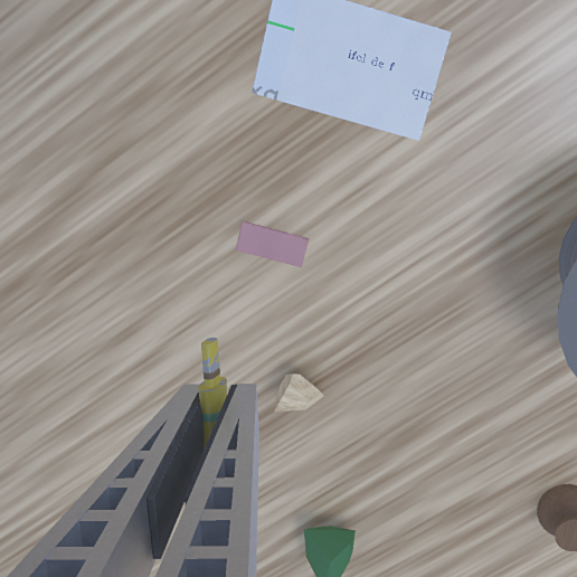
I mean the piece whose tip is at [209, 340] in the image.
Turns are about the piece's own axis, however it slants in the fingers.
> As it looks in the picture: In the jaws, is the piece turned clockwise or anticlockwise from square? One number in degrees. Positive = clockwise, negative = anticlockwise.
19
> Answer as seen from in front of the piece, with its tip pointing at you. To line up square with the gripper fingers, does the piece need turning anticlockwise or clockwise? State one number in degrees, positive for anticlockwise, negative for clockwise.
19
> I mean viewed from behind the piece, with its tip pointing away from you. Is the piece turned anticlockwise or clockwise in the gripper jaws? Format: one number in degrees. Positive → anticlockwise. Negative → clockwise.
19
